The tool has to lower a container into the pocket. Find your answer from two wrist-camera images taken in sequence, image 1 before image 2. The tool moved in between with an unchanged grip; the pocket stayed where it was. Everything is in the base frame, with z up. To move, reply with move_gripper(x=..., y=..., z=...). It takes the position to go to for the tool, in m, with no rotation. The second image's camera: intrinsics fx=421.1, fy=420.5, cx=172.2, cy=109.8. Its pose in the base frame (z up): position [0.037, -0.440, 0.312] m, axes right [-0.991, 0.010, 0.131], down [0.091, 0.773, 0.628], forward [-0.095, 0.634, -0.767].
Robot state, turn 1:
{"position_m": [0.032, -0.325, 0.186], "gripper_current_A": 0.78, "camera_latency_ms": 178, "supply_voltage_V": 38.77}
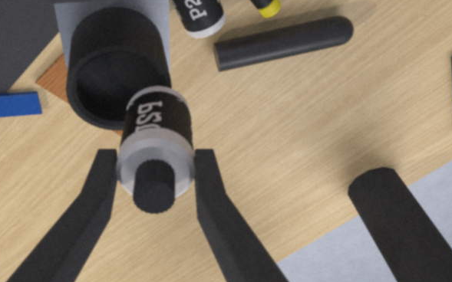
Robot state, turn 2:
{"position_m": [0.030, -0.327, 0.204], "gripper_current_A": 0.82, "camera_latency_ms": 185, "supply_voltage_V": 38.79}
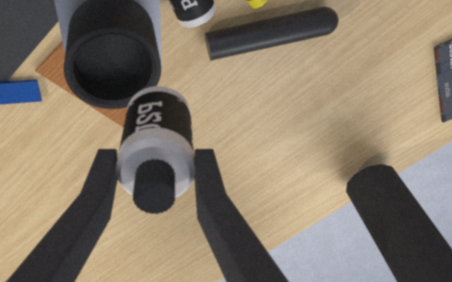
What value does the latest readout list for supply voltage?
38.79 V
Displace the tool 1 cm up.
move_gripper(x=0.030, y=-0.327, z=0.214)
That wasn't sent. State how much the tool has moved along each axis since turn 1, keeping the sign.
[-0.002, -0.002, 0.018]
